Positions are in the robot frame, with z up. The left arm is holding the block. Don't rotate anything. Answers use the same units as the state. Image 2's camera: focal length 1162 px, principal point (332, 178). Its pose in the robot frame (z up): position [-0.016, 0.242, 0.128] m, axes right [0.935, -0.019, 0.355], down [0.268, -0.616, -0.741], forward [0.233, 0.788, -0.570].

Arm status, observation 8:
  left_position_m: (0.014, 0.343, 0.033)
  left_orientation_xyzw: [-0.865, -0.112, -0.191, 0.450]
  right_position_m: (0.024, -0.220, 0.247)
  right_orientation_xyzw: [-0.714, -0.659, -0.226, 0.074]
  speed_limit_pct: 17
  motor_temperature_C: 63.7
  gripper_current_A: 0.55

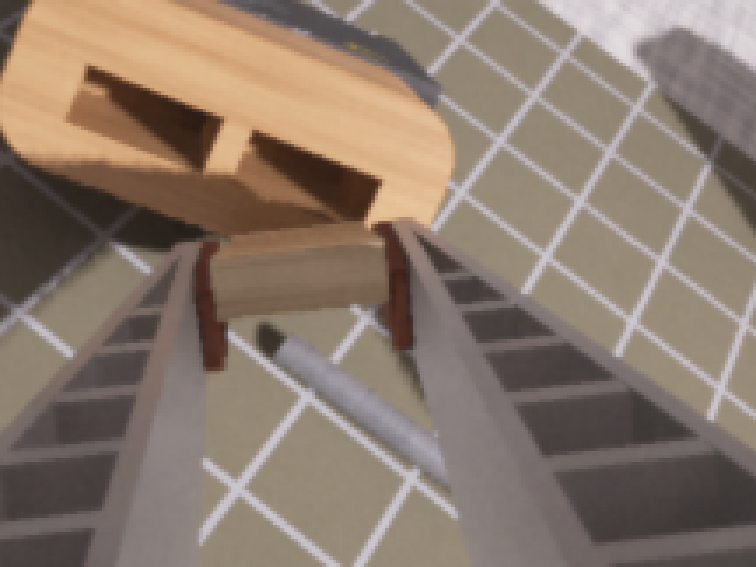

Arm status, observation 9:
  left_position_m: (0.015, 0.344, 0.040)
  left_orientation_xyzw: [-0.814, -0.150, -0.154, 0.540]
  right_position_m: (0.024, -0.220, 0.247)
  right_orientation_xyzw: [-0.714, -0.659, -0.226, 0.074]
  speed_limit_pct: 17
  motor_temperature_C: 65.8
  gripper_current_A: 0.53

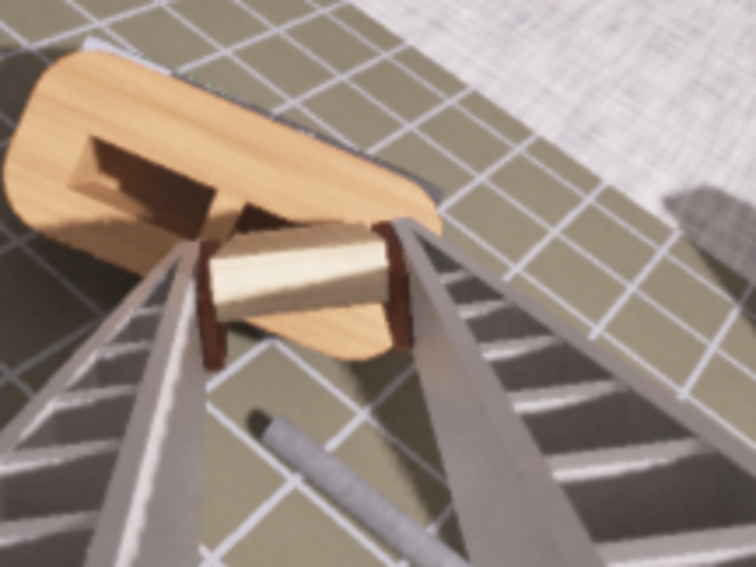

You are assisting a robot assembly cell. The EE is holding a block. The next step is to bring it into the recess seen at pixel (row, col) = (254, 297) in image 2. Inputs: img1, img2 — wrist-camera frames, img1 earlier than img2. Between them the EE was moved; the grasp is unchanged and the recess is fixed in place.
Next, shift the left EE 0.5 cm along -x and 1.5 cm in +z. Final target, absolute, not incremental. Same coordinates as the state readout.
(0.010, 0.344, 0.055)
